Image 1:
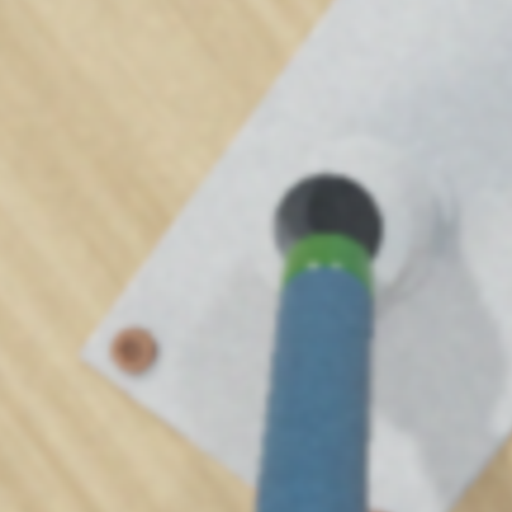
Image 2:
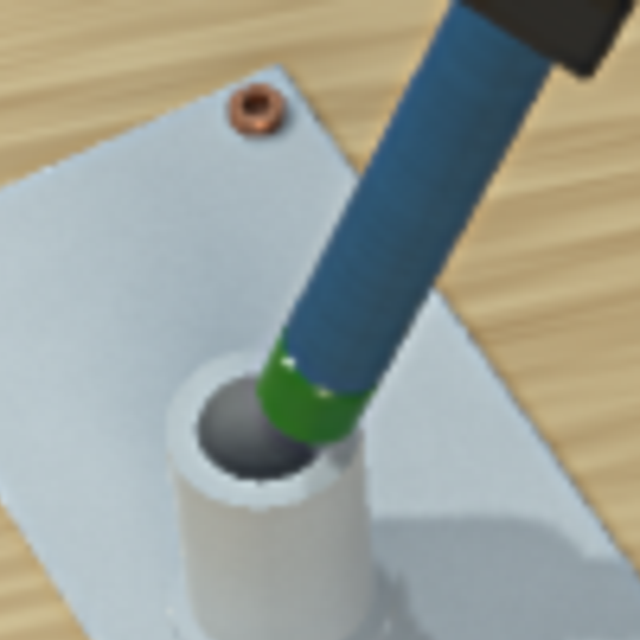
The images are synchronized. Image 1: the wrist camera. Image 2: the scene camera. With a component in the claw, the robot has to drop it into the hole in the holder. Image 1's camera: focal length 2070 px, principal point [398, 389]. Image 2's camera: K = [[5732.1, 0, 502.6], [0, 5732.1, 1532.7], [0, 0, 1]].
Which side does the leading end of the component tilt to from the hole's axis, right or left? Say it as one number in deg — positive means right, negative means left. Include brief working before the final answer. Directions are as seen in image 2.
Leading end at [306, 404]
50 mm back along its center line: [484, 68]
If it were straight, that would be at [270, 31]
The difference has a component of 210.0 px right
At about 11.89 px/mm, that's 210.0 / 11.89 = 17.7 mm
Its back end leans asin(17.7 / 50) = 21° that way, so its leading end points left
Final answer: -21
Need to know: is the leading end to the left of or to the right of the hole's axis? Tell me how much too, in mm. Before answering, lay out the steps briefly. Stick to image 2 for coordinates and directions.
Leading end at [306, 404], hole at [263, 427]
Gap along the axis ≈ 4.7 mm
Pushed straight in, it lands at [309, 436]
Its miss has a component of 44.7 px right
Scale that way ≈ 10.81 px/mm
Offset = 44.7 / 10.81 = 4.1 mm
Final answer: 4.1 mm right
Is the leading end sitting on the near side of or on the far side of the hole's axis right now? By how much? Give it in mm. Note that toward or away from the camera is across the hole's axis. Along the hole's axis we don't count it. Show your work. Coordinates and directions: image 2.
Leading end at [306, 404], hole at [263, 427]
Gap along the axis ≈ 4.7 mm
Pushed straight in, it lands at [309, 436]
Its miss has a component of 13.5 px to the near side
Scale that way ≈ 8.71 px/mm
Offset = 13.5 / 8.71 = 1.5 mm
Final answer: 1.5 mm to the near side
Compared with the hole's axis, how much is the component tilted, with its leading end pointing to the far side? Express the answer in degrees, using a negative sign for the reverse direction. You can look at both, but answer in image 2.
+4
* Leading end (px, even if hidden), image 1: [327, 272]
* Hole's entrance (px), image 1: [328, 228]
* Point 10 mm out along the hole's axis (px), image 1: [312, 236]
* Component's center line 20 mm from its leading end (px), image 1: [321, 358]
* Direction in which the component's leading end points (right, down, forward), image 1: [0.00, -0.49, 0.87]
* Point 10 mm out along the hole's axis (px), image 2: [256, 358]
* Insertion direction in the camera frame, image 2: [0.03, 0.45, 0.89]
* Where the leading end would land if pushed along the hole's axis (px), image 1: [334, 267]
